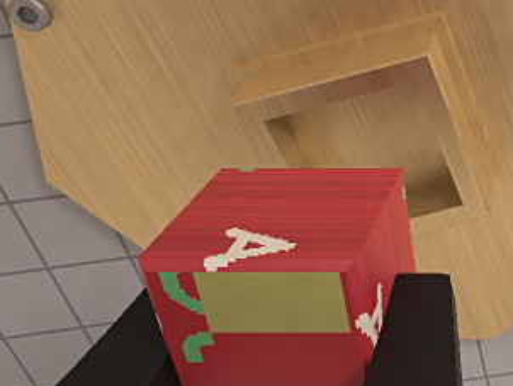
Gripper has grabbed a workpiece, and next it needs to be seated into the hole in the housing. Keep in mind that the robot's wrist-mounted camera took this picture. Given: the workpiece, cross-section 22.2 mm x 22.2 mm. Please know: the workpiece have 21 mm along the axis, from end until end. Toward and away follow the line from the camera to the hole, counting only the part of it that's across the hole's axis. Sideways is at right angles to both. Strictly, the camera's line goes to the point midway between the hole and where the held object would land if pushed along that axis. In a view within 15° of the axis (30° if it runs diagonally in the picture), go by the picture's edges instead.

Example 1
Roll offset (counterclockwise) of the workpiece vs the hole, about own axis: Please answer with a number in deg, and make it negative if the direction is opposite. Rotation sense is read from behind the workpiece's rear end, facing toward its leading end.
-13
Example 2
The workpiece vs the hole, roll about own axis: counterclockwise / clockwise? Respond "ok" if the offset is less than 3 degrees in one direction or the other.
Clockwise
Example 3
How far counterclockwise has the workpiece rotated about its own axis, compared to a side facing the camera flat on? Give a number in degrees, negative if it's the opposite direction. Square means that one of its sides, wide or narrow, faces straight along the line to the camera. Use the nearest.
33
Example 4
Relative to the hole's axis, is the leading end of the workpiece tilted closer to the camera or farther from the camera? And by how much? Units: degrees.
0 degrees
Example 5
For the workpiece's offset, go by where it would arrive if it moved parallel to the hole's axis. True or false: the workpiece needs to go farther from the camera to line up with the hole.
True
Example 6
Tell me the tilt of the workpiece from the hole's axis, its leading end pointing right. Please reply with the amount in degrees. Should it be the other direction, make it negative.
7
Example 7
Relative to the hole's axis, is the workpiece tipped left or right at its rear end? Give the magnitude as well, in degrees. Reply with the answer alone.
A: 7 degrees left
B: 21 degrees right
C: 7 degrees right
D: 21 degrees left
A
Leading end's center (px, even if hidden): (329, 238)
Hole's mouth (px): (368, 165)
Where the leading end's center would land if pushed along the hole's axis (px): (357, 153)
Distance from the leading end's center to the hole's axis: 3 mm
